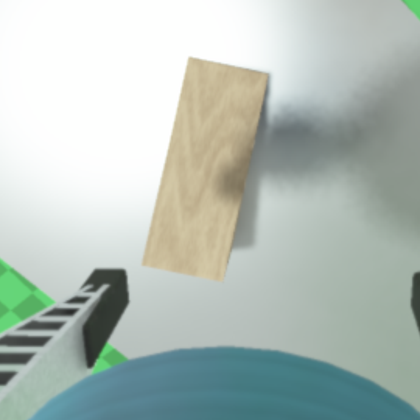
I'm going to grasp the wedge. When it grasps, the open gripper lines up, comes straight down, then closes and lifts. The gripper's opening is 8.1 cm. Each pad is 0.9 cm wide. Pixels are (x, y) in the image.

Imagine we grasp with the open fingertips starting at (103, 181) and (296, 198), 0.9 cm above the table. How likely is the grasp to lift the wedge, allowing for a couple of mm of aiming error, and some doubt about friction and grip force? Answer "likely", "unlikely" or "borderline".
likely
